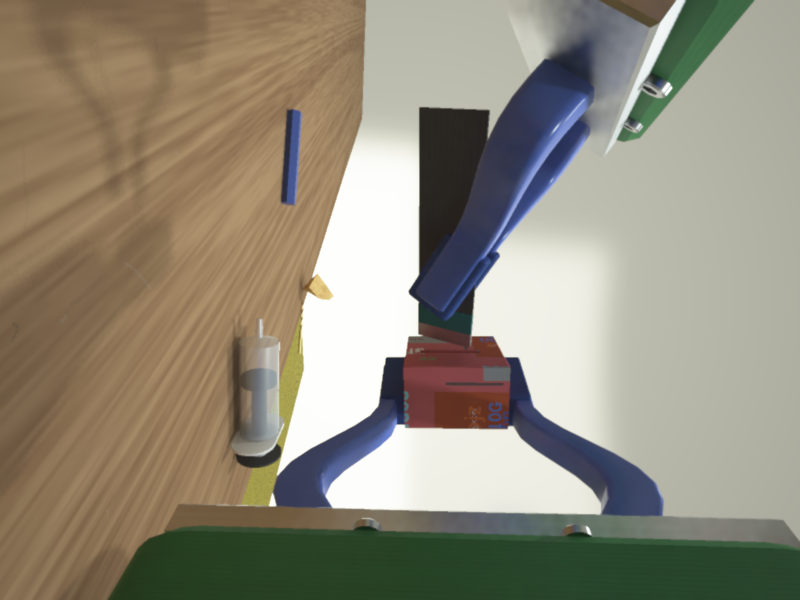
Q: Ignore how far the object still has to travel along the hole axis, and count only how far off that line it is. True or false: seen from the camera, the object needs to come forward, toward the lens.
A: True
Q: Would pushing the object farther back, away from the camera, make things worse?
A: Yes
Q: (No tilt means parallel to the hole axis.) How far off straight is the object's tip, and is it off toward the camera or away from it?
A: 19.6°, away from the camera
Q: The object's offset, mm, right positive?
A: -1.6 mm
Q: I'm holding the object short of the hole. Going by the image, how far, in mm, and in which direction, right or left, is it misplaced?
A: 1.6 mm, left
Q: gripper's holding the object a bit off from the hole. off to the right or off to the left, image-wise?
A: to the left
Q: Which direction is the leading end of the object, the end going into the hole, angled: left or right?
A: left
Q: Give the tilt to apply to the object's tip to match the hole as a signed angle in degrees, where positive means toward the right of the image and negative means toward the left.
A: +1.9°
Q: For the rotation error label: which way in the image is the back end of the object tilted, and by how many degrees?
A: Right, 1.9°
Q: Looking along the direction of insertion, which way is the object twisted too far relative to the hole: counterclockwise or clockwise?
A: clockwise
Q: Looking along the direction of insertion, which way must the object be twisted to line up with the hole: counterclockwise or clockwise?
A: counterclockwise
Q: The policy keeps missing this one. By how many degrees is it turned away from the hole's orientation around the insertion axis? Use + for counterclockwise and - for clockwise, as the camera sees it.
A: -22.6°
